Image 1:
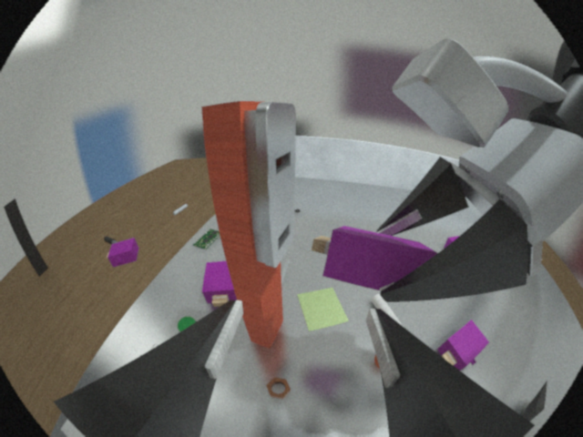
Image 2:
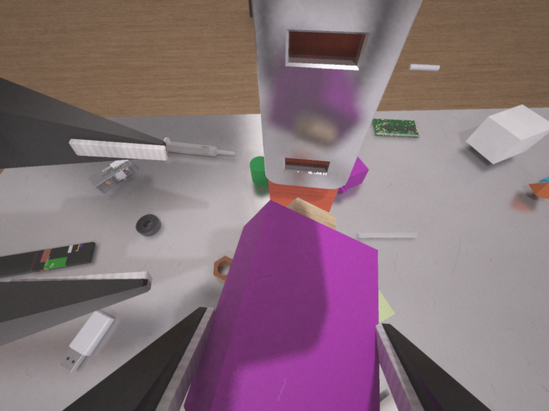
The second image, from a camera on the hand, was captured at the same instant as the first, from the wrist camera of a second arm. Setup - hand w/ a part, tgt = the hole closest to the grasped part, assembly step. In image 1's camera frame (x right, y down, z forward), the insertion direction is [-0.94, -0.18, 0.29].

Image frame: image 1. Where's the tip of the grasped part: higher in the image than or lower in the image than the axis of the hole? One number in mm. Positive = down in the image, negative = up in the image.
0
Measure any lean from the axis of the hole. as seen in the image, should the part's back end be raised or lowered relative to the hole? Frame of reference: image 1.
it should be raised.
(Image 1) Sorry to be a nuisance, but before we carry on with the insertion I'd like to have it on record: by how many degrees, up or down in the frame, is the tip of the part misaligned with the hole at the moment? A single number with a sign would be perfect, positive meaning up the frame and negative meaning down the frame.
+2°
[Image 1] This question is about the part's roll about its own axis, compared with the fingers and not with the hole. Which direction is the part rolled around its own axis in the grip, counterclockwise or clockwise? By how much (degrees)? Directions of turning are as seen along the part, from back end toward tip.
27° clockwise
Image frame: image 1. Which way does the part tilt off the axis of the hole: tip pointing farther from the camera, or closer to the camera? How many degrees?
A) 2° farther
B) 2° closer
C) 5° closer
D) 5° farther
D
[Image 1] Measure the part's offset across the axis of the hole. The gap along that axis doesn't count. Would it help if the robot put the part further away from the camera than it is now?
No
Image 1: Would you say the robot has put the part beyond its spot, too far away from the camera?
Yes
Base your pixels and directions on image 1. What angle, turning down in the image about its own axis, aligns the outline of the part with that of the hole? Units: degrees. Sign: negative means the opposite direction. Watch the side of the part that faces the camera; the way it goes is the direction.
27
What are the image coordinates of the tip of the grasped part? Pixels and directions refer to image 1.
(316, 242)
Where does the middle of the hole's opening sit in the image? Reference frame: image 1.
(284, 235)
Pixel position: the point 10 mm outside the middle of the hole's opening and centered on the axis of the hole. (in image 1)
(300, 239)
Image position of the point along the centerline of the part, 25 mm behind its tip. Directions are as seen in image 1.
(356, 252)
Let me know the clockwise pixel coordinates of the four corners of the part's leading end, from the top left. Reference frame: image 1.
(313, 238), (321, 235), (319, 245), (311, 250)
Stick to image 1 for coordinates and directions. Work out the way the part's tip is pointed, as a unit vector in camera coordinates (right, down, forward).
[-0.90, -0.20, 0.38]
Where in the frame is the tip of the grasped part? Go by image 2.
(311, 210)
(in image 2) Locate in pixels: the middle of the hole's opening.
(306, 166)
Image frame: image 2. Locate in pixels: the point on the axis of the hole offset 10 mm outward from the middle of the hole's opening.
(304, 185)
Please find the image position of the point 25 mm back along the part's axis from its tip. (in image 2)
(301, 273)
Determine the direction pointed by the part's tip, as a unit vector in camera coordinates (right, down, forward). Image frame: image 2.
[0.22, -0.82, 0.52]
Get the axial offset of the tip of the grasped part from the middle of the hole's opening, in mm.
19
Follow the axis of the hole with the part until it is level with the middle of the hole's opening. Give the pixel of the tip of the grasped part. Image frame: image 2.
(314, 171)
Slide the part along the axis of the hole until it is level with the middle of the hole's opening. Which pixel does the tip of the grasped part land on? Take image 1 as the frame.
(286, 236)
